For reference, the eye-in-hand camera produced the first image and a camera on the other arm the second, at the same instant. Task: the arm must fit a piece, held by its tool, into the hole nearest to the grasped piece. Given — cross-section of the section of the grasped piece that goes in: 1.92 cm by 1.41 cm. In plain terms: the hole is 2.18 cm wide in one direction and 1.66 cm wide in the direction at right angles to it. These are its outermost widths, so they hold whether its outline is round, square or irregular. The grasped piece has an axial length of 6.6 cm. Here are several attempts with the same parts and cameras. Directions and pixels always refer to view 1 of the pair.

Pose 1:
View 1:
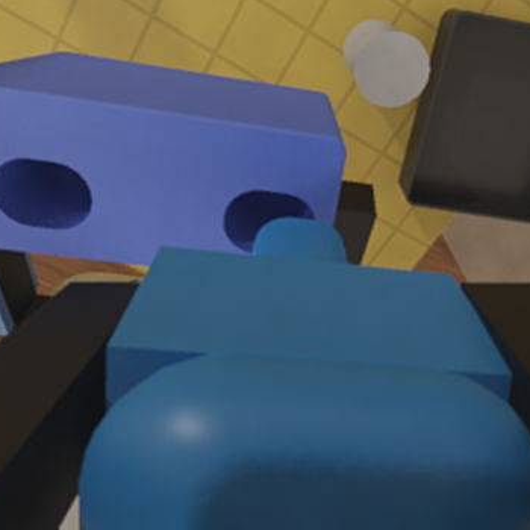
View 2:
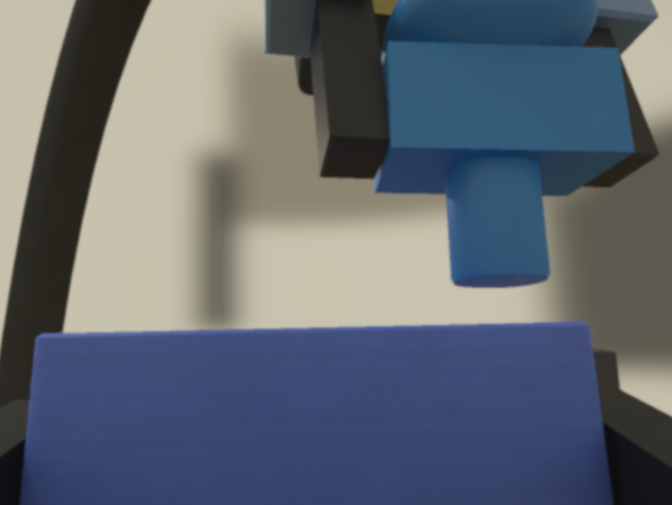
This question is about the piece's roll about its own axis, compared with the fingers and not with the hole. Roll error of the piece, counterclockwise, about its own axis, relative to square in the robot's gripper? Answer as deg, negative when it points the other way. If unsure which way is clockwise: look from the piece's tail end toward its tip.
-8
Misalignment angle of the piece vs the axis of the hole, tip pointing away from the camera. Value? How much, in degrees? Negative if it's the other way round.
+1
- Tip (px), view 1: [298, 246]
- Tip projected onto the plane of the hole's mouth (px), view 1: [298, 227]
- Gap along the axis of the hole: 9.6 mm

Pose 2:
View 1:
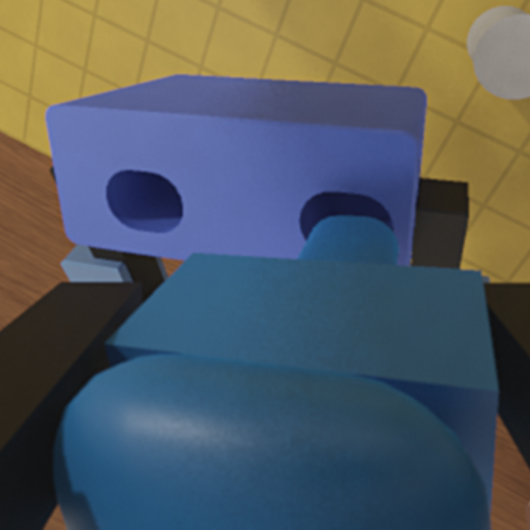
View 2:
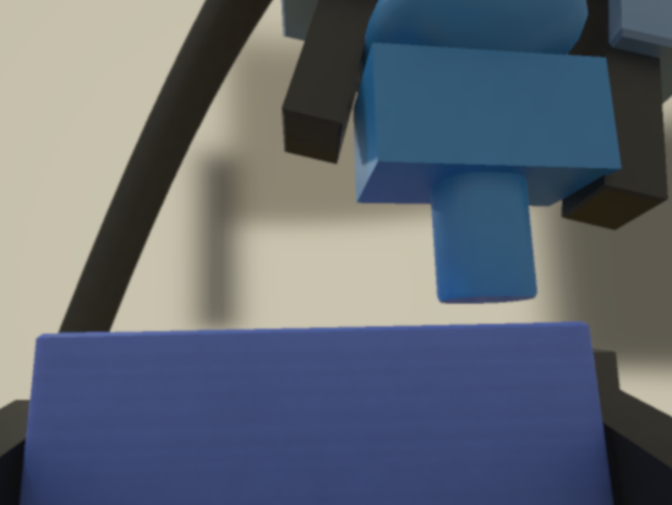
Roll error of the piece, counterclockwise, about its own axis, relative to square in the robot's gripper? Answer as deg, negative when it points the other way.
+5
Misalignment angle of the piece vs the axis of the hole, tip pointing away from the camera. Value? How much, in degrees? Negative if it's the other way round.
-1
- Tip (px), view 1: [354, 244]
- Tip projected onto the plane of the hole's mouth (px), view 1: [358, 232]
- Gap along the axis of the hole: 5.6 mm

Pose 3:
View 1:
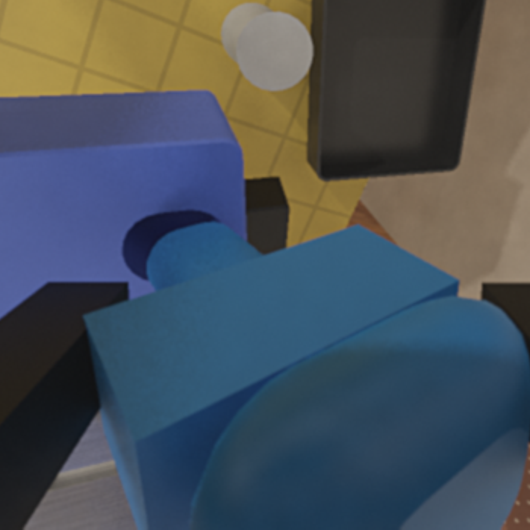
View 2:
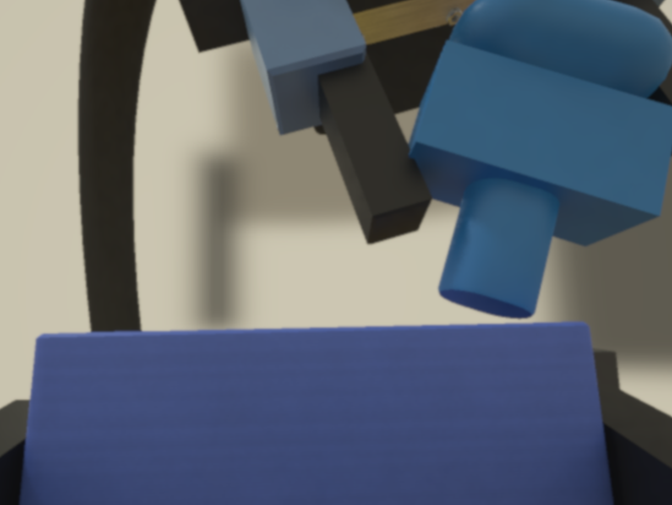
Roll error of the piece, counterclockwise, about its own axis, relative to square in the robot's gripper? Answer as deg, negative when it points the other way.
0
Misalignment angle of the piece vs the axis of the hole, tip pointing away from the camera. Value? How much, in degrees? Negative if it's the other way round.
+1
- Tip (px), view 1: [192, 255]
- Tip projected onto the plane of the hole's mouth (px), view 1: [191, 244]
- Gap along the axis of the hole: 4.9 mm
